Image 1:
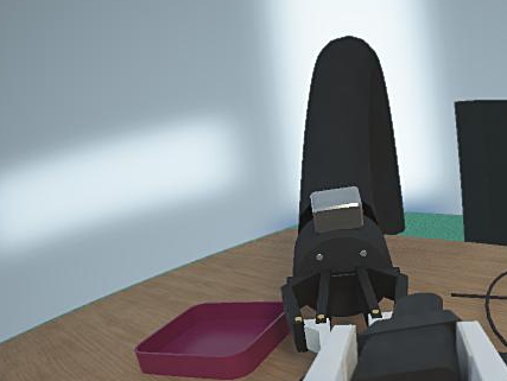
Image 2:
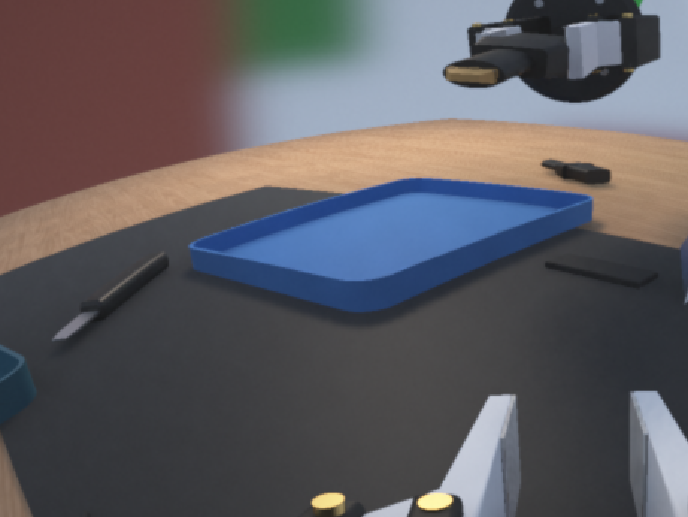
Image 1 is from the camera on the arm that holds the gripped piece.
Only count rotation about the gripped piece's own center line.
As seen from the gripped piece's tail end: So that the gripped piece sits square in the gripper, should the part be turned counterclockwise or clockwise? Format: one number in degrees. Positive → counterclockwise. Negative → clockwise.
-9
